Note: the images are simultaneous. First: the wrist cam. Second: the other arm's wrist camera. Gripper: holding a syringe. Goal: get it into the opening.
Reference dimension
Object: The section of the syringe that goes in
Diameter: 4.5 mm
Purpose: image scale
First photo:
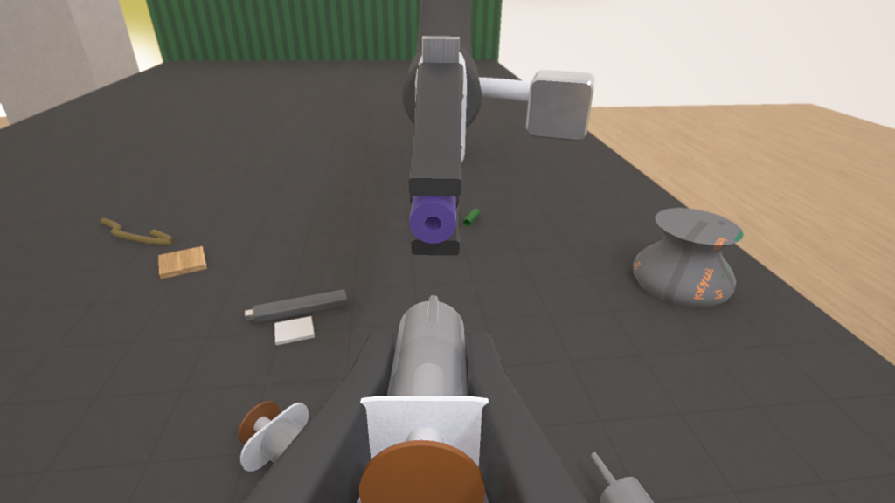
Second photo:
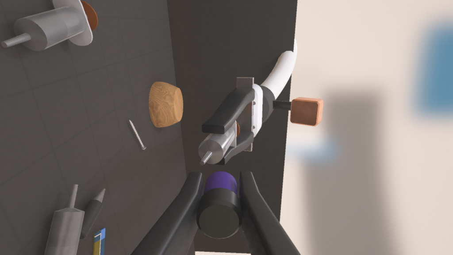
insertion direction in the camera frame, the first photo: [0.01, -0.56, 0.83]
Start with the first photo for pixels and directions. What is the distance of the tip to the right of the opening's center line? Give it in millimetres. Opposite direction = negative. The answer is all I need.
2.0
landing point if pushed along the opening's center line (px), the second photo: (196, 184)
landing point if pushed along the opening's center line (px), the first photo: (435, 253)
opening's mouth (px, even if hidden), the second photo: (221, 185)
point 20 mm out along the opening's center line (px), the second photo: (221, 171)
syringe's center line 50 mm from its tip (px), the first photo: (428, 378)
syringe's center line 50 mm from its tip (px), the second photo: (218, 141)
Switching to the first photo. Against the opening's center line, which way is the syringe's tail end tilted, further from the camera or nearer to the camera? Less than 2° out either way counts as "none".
nearer
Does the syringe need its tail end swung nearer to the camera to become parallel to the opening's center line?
no
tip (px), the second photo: (202, 163)
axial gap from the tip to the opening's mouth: 31.6 mm
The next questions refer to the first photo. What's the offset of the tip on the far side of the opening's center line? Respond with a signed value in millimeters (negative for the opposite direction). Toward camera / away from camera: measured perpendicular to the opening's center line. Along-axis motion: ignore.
15.3
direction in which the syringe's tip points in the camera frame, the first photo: [0.00, -0.37, 0.93]
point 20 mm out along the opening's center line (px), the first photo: (431, 250)
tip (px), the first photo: (433, 299)
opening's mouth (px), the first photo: (432, 223)
